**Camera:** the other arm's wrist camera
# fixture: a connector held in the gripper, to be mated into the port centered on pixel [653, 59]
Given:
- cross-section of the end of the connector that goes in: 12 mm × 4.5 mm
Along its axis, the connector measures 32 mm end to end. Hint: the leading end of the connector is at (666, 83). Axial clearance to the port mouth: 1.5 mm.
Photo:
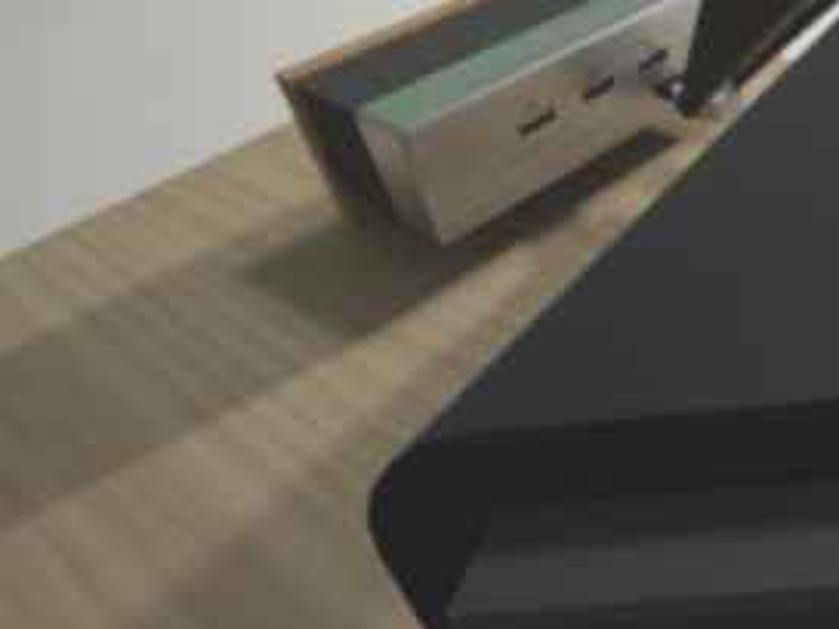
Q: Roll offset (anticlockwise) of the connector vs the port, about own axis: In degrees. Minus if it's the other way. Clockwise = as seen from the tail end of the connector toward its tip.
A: -2
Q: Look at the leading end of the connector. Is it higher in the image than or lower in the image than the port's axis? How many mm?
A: Lower, 6.3 mm
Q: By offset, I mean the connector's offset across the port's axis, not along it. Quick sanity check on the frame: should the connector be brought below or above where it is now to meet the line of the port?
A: Above
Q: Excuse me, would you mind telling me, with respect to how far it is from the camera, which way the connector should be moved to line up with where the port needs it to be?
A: Nearer the camera
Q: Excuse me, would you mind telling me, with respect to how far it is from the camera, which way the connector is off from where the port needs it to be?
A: Too far from the camera
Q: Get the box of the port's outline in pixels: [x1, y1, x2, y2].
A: [636, 44, 669, 74]
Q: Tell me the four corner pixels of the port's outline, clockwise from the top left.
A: (636, 60), (665, 44), (669, 58), (639, 74)
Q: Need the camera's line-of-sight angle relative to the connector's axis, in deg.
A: 40°
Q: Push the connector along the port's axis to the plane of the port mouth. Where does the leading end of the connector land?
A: (663, 82)
